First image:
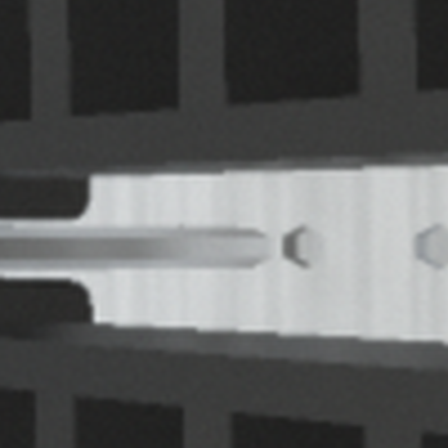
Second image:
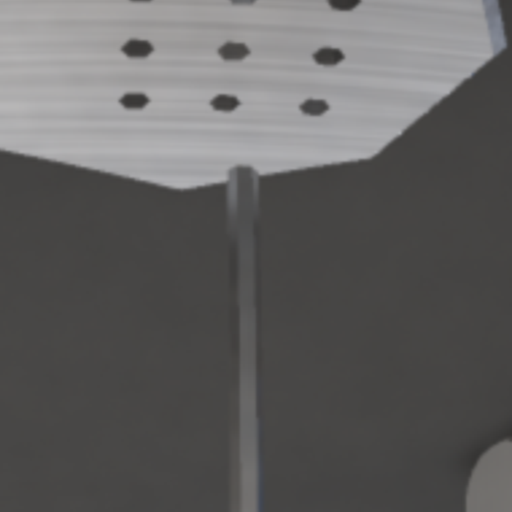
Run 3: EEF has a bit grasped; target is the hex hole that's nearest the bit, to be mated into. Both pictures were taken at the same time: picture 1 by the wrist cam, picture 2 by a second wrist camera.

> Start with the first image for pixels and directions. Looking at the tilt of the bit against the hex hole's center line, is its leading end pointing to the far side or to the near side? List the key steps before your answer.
If it were straight, the bit would be seen about 17° from end-on
It's seen about 27° from end-on
Its tail end leans 27 - 17 = 10° to the far side, so its leading end points to the near side
=> Near side

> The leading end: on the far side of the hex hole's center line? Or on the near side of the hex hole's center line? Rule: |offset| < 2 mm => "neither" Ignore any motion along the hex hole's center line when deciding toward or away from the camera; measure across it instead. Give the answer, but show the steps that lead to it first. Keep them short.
The first image: leading end at (254,247), hex hole at (304,246)
The second image: leading end at (242,169), hex hole at (233,51)
Let g be the gap along the axis, d the offset away from the first image's camera, and s the offset downward in the first image
s ≈ 0.0 mm
In the first image it looks 3.5 mm out along the axis: 0.28 g + 0.96 d = 3.5
In the second image it looks 12.7 mm out along the axis: 0.78 g + 0.62 d + 0.07 s = 12.7
Solving: g = 17.4 mm, d = -1.4 mm
=> neither
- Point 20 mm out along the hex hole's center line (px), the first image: (225,249)
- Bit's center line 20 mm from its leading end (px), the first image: (116,247)
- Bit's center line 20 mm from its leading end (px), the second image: (246,349)
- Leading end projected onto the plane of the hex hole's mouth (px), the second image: (234,44)
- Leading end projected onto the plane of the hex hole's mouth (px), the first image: (321,245)
